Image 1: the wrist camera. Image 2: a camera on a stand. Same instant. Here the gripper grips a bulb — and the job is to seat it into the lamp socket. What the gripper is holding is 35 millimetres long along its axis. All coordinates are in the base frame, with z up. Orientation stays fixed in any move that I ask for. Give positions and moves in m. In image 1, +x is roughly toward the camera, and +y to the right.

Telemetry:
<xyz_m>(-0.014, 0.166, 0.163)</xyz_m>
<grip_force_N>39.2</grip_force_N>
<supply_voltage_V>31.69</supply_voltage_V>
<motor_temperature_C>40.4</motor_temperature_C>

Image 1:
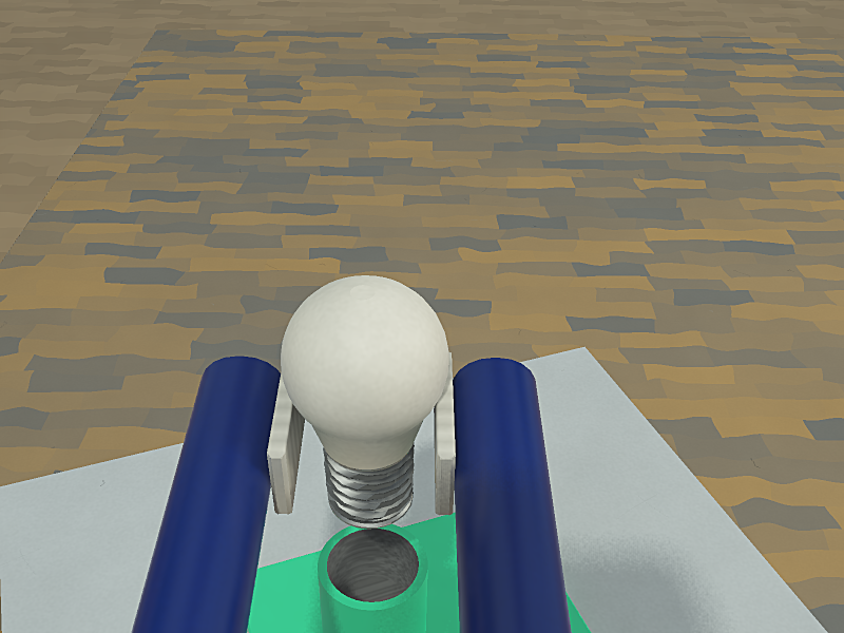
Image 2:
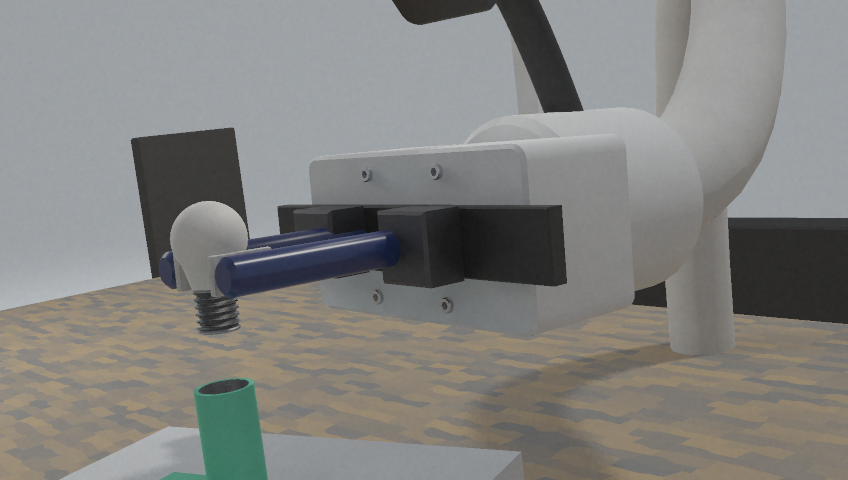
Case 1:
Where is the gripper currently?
(-0.014, 0.166, 0.163)
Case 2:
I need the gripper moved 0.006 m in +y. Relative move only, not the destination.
(0.000, 0.006, 0.000)
